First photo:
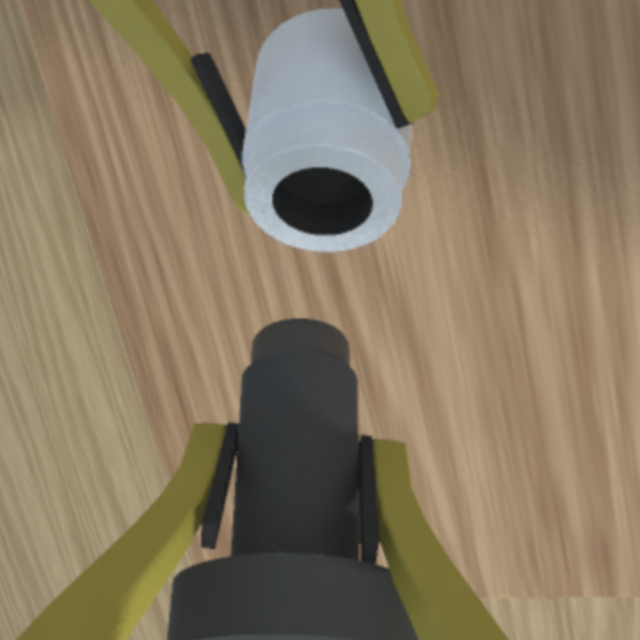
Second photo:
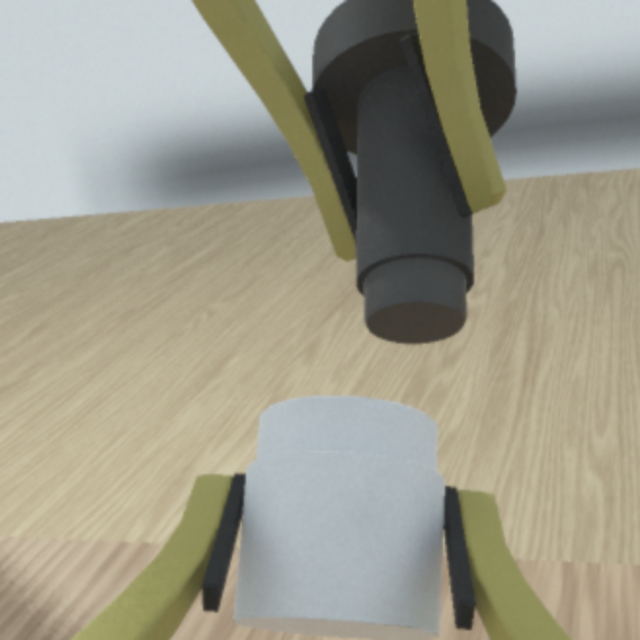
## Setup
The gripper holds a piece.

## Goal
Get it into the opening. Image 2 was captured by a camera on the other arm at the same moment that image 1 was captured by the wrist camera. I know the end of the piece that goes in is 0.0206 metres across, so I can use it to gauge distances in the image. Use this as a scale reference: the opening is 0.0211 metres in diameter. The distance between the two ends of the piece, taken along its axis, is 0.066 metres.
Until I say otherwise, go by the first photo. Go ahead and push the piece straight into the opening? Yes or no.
No. Tilt the piece's tail end 4° left, pivoting on its tip. Shift the piece 1.7 mm right and 15.7 mm towards the camera. Then push it straight in.
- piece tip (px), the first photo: (300, 344)
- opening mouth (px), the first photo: (322, 203)
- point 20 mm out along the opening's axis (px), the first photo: (314, 281)
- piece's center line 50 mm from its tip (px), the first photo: (294, 576)
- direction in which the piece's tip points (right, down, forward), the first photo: [0.04, -0.88, 0.47]
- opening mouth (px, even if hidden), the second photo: (348, 424)
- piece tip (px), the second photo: (415, 324)
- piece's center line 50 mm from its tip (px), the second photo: (412, 114)
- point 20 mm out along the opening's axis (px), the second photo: (354, 323)
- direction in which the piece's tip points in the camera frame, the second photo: [-0.03, 0.95, -0.31]
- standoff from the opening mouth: 24.9 mm
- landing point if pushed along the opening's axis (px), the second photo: (410, 443)
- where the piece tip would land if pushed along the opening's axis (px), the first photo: (309, 249)
